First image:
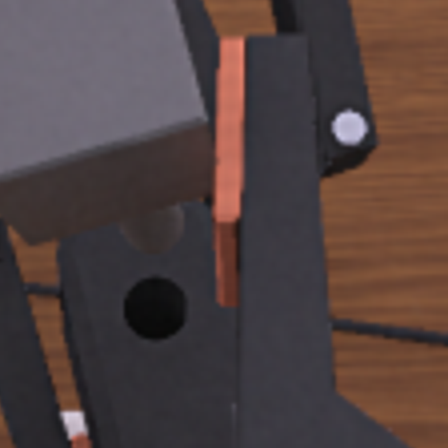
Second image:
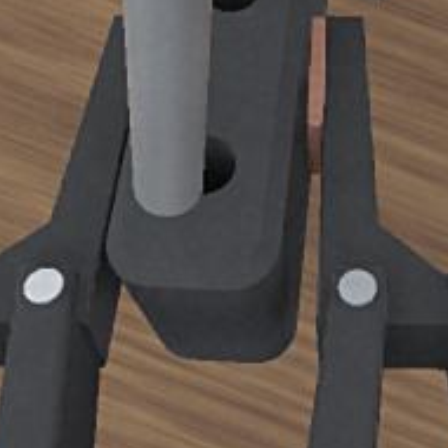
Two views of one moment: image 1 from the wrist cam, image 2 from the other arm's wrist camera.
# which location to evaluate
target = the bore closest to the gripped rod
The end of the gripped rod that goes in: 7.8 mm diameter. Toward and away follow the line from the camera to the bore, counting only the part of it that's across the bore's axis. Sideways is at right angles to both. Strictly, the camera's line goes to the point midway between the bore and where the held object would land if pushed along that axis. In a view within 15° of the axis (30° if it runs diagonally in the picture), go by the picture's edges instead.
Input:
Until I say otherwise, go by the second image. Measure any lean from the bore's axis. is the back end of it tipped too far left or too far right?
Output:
right
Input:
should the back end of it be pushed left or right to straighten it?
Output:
left
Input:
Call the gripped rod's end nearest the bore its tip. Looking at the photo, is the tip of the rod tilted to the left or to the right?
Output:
To the left.
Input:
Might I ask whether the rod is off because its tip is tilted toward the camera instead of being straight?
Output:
Yes
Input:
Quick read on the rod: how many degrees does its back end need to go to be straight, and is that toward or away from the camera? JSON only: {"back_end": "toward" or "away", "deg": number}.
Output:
{"back_end": "toward", "deg": 2}
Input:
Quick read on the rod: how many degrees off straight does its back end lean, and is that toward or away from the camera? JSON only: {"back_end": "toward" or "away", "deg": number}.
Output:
{"back_end": "away", "deg": 2}
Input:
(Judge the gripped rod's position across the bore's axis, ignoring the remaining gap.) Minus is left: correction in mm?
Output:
4.8 mm
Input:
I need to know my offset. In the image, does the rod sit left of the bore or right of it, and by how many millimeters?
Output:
Left of it, 4.8 mm
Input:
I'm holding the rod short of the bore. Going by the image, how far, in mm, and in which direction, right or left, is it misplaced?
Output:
4.8 mm, left
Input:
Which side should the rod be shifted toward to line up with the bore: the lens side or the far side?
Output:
the far side
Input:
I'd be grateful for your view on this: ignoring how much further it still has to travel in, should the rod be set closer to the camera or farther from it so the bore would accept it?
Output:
farther
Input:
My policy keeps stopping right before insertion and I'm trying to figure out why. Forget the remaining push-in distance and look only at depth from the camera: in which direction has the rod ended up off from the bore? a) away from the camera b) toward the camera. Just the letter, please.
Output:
b
